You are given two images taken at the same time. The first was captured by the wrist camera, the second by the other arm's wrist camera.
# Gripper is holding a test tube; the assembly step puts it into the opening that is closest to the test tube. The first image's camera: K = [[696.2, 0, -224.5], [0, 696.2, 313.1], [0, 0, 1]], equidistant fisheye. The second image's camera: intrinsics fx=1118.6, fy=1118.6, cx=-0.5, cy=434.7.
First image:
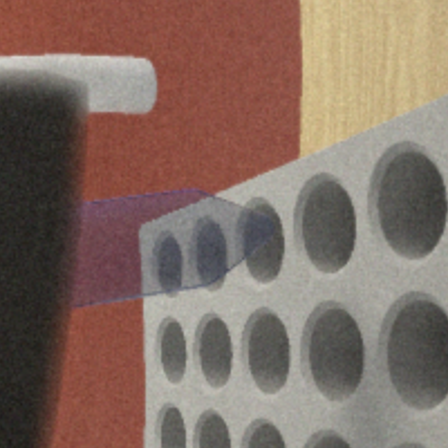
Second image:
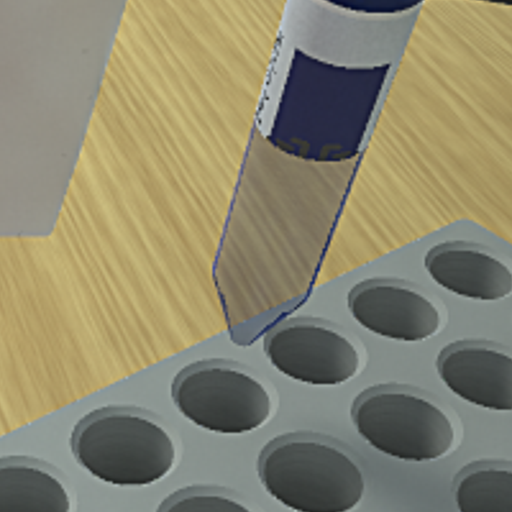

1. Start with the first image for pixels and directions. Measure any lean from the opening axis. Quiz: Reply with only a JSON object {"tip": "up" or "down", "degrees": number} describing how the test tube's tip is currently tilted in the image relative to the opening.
{"tip": "up", "degrees": 7}

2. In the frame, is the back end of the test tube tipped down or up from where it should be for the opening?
down

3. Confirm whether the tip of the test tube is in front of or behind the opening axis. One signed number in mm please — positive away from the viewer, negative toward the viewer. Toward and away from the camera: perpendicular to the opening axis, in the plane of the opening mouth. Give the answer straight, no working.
-0.8

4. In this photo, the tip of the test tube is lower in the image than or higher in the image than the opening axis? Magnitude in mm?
0.5 mm lower
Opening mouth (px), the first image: (323, 227)
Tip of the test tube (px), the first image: (267, 227)
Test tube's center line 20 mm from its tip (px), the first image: (194, 238)
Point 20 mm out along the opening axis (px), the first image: (258, 224)
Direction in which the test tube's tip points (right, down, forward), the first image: [0.98, -0.15, -0.12]
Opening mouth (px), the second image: (224, 394)
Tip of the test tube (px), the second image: (242, 337)
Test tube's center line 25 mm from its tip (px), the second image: (269, 255)
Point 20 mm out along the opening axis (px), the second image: (239, 329)
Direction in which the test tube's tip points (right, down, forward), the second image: [-0.05, 0.60, 0.80]
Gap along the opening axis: 17.7 mm
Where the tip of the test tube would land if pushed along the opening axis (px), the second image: (229, 395)
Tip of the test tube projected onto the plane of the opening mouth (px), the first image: (325, 229)

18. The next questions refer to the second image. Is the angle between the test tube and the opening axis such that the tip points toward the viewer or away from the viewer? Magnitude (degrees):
6° away

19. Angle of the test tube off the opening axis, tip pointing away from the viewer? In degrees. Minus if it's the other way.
6

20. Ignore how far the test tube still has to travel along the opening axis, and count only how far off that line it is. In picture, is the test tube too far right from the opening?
Yes

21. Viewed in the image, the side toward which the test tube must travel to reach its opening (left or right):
Left
